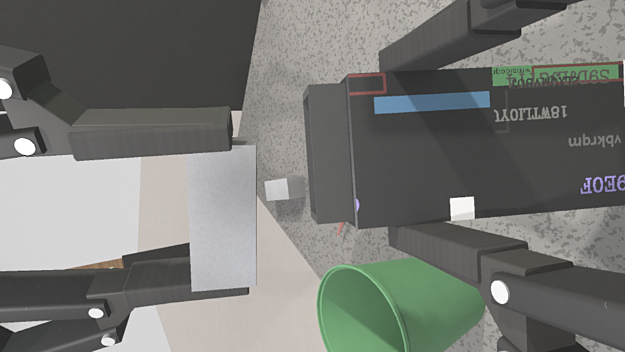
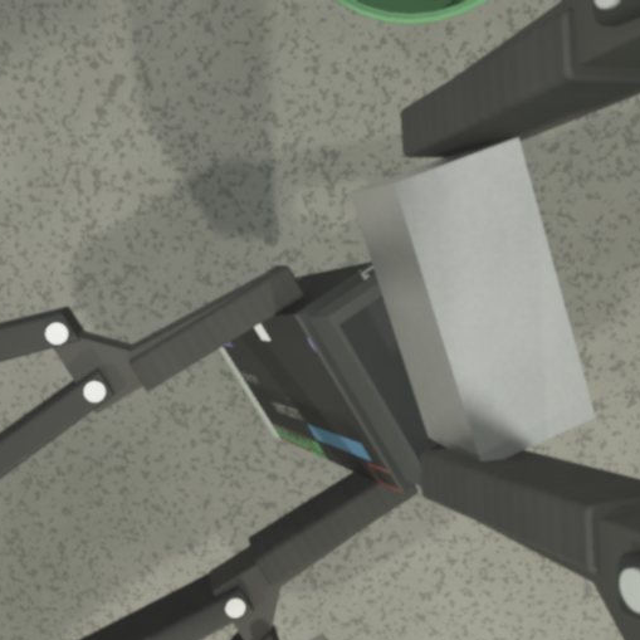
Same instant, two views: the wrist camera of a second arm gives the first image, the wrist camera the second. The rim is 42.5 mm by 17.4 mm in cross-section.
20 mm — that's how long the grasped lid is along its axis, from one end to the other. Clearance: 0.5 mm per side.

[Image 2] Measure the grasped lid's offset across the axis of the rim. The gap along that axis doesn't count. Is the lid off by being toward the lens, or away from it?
Toward the lens, 5 mm.

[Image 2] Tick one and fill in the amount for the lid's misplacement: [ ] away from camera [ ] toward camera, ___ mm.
Toward camera, 5 mm

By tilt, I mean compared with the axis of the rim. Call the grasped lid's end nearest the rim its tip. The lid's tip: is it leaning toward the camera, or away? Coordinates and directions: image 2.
away

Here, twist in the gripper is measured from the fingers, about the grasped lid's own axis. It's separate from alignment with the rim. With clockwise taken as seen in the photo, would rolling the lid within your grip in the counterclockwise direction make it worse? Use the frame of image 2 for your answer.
Yes

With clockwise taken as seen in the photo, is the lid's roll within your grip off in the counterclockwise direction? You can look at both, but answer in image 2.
Yes

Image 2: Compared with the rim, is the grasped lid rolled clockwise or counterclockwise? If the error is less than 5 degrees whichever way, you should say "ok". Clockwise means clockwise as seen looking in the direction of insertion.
Clockwise

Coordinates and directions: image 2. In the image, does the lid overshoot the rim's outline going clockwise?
Yes.

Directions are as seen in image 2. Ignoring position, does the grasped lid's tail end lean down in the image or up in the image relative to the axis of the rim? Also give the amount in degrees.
6 degrees down

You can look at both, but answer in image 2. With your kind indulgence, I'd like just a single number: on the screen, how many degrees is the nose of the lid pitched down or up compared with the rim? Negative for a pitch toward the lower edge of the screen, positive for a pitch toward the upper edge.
+6°

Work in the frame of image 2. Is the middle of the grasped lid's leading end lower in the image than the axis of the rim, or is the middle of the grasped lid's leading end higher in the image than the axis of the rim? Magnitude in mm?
16 mm higher

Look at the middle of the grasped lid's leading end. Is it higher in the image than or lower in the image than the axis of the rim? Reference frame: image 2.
Higher
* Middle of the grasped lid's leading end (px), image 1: (253, 208)
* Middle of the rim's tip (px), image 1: (309, 155)
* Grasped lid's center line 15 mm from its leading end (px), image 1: (207, 210)
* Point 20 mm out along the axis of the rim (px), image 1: (247, 159)
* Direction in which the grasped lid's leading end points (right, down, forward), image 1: [0.98, -0.02, 0.22]
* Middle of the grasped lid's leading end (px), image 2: (441, 297)
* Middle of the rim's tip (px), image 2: (414, 382)
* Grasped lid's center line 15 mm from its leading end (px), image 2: (483, 304)
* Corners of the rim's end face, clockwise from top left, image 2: (328, 316), (396, 270), (493, 443), (431, 491)
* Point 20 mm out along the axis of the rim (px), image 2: (466, 389)
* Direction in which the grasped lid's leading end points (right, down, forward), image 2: [-0.23, -0.13, 0.97]
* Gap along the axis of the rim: 19 mm
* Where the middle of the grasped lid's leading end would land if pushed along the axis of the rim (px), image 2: (393, 301)
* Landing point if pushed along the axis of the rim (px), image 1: (311, 204)

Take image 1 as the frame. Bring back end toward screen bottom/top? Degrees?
Toward screen bottom, 3°

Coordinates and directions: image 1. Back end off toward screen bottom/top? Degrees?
Toward screen top, 3°
